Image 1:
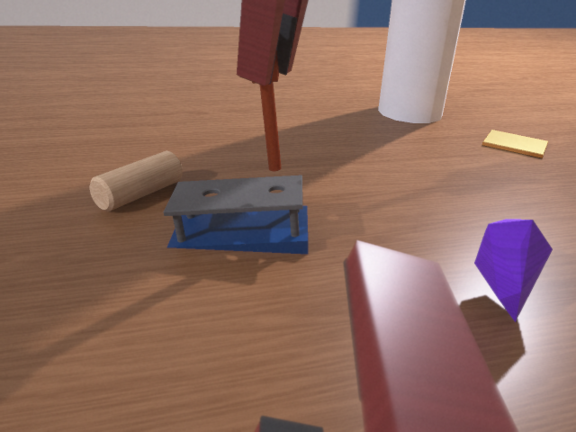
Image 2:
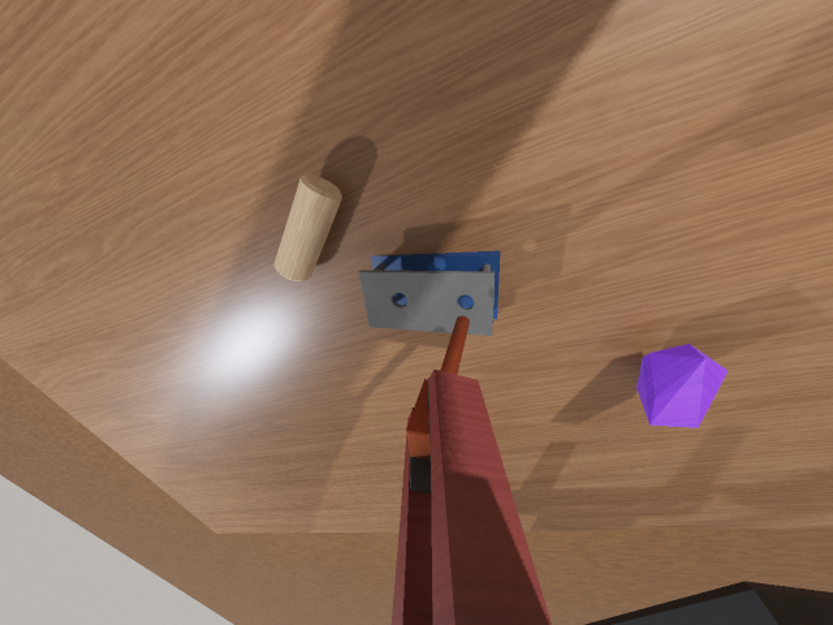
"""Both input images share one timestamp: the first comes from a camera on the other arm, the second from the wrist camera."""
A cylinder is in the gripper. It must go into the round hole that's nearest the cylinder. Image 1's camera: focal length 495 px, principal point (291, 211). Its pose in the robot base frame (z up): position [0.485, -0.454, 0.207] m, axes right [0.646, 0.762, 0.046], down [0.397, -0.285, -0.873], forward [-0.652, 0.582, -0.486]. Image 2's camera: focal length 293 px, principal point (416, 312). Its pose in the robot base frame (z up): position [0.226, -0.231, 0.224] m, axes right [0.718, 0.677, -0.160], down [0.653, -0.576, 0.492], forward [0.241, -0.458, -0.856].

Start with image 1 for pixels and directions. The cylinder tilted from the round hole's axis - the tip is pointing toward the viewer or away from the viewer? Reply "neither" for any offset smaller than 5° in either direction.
neither
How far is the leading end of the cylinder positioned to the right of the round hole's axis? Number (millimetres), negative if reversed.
0
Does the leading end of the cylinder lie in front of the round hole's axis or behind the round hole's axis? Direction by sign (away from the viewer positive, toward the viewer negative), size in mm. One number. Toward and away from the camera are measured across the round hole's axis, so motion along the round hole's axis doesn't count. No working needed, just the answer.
-3
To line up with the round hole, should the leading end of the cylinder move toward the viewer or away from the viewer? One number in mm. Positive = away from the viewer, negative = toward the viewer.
3
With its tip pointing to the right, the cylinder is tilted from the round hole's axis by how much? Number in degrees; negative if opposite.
1
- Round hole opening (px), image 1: (276, 189)
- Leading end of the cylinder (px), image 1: (275, 168)
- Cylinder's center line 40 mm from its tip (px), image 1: (268, 100)
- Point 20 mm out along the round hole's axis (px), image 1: (273, 157)
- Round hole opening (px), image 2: (465, 303)
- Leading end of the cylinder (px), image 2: (462, 321)
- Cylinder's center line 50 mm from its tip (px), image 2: (443, 390)
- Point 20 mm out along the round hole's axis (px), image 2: (459, 321)
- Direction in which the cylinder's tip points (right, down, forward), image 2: [0.28, -0.51, 0.82]
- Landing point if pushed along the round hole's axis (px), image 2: (466, 308)
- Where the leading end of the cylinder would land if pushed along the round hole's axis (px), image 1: (277, 191)
